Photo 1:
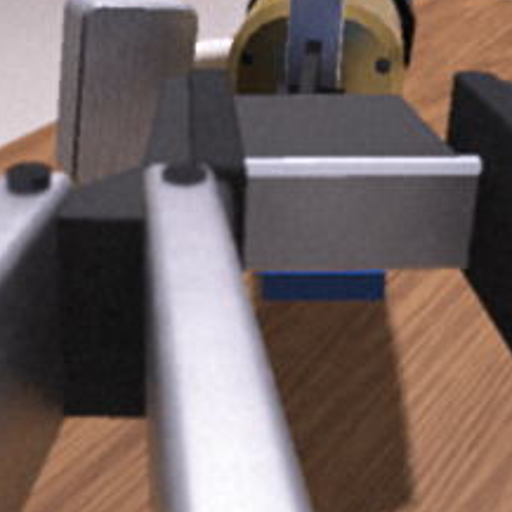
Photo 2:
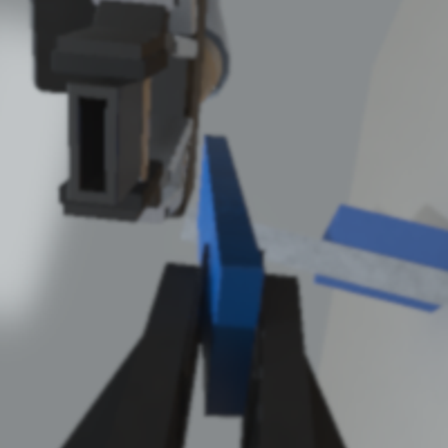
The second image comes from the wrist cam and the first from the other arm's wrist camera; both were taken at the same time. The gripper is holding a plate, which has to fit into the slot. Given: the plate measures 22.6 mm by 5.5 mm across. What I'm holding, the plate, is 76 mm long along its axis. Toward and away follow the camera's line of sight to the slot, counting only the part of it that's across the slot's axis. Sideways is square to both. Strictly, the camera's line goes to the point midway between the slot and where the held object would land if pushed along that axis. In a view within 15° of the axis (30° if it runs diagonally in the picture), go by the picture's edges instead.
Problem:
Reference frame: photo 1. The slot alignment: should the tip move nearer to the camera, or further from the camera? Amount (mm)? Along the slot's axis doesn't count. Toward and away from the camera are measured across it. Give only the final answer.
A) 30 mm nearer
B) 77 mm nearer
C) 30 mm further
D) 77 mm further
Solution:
A
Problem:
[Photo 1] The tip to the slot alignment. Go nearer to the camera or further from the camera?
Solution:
Nearer
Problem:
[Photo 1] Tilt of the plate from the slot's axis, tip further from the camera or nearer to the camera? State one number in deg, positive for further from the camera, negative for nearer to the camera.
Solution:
-7
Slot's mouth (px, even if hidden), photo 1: x=308, y=130
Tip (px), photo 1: x=324, y=287
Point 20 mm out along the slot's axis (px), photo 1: x=288, y=95
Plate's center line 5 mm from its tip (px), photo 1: x=319, y=276
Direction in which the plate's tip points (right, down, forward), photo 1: [0.01, 0.23, -0.97]
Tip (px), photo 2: x=211, y=179
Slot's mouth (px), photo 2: x=92, y=146
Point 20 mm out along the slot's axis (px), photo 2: x=66, y=162
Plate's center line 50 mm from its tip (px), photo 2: x=221, y=261
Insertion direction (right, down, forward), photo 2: [0.06, -0.35, 0.93]
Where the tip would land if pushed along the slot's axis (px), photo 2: x=211, y=178
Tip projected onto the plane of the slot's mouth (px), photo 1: x=325, y=289
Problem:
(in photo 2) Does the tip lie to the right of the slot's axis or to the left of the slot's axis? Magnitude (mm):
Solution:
Right, 30 mm
